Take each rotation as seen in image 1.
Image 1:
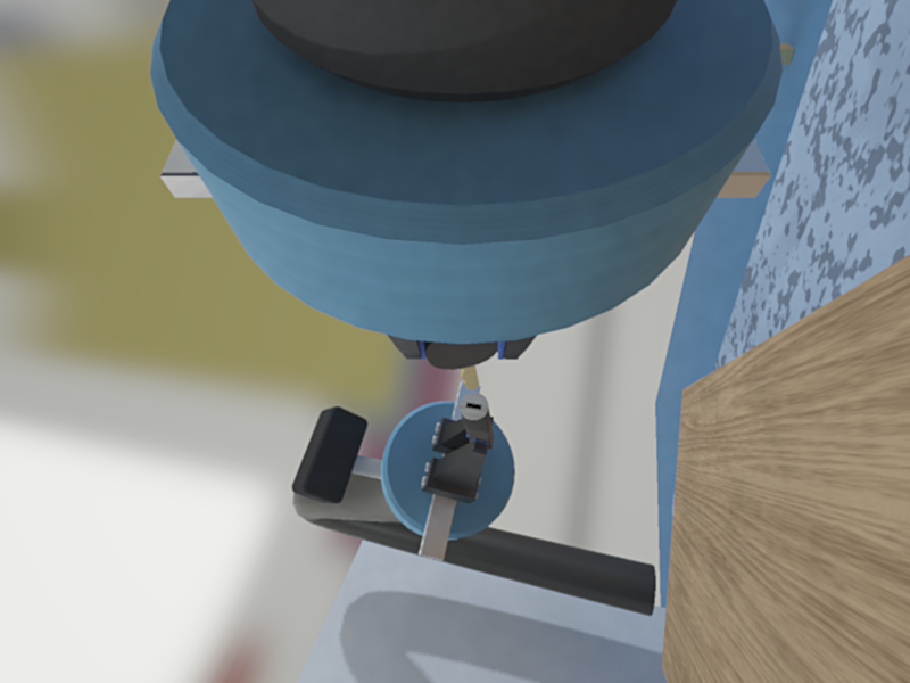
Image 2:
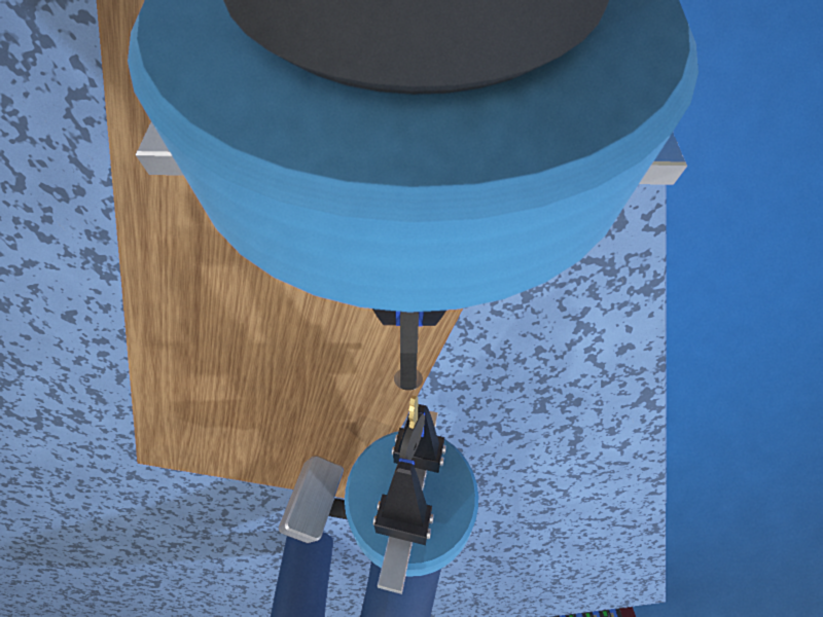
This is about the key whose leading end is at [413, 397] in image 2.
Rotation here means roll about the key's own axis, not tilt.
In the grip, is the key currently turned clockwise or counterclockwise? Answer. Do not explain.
counterclockwise

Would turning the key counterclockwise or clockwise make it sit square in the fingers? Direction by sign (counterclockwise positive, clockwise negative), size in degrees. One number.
-10.3
